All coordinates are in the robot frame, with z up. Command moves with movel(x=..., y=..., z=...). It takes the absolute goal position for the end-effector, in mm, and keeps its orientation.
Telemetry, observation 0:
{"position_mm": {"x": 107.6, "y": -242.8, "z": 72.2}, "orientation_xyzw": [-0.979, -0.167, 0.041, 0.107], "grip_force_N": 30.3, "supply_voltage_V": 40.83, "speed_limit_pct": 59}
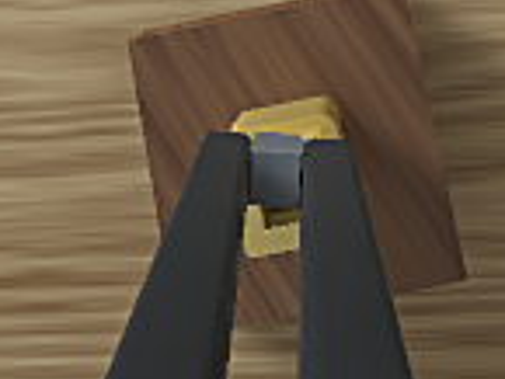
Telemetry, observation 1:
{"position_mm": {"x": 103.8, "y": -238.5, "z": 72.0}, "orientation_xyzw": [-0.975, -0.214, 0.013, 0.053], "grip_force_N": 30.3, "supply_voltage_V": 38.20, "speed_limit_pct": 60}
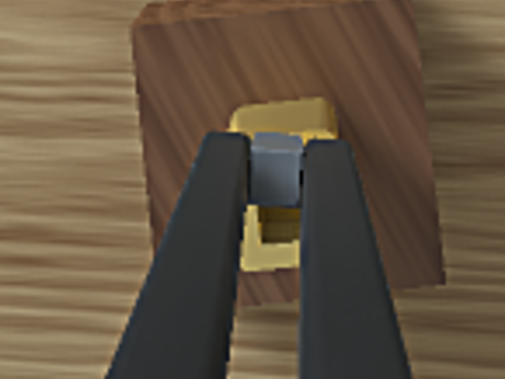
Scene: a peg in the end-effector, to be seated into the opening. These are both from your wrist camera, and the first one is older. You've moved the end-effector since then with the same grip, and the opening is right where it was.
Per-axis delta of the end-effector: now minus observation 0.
{"x": -3.8, "y": 4.3, "z": -0.2}
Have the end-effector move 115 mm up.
movel(x=103.8, y=-238.5, z=187.0)
